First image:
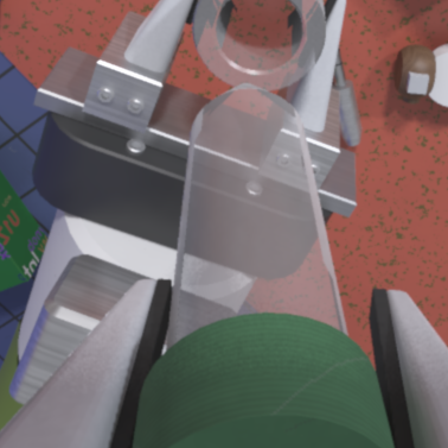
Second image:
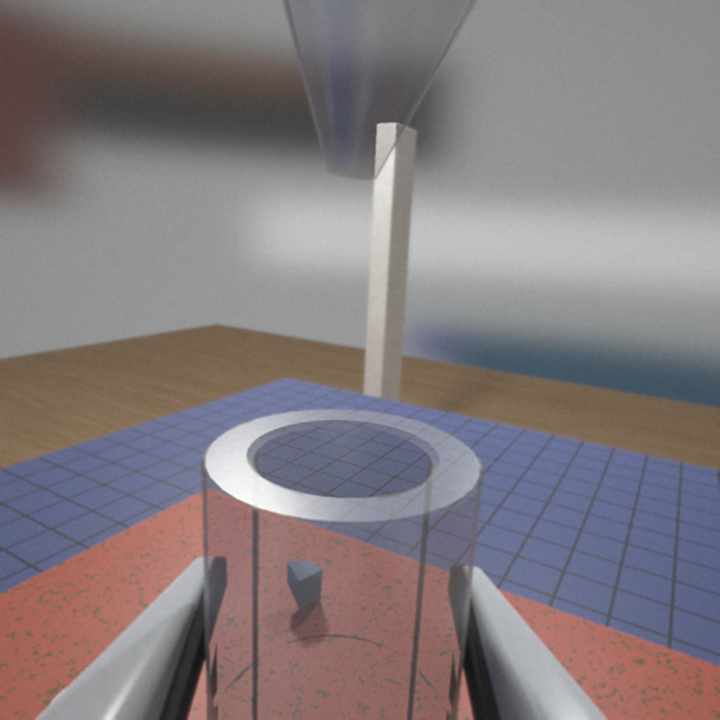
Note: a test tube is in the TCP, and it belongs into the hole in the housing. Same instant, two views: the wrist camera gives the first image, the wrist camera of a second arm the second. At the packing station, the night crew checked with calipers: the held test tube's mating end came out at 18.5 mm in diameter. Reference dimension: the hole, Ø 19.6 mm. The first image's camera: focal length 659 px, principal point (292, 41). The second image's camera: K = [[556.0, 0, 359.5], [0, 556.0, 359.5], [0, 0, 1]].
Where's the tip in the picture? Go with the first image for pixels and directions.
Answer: (245, 94)
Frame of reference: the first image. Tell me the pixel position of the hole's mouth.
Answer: (259, 32)
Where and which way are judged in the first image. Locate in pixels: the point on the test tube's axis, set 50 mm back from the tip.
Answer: (255, 290)
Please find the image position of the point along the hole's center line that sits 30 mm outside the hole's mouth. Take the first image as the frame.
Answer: (250, 91)
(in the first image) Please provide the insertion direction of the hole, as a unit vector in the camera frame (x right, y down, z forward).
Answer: [0.01, -0.37, 0.93]
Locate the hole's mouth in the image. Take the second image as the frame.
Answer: (343, 452)
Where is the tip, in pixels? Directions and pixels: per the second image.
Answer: (352, 175)
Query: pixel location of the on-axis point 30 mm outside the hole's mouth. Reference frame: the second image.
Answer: (356, 163)
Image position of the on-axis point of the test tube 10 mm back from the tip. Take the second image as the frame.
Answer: (366, 61)
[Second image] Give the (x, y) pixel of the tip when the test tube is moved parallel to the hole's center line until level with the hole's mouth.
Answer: (340, 458)
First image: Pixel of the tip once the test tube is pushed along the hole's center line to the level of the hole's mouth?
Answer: (254, 37)
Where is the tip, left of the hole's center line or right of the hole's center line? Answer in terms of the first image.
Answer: Left
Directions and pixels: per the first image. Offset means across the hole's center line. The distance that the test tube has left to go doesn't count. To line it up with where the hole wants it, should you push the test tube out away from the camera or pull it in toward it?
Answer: Pull in
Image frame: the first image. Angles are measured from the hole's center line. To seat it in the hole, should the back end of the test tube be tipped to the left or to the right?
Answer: left
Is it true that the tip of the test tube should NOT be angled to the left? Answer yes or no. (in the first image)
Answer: yes
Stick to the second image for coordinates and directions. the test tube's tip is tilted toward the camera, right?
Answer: yes
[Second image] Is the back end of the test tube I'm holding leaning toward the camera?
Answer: No.
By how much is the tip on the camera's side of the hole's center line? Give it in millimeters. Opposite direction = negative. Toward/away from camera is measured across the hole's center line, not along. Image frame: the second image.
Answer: 1.6
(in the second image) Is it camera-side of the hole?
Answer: Yes.
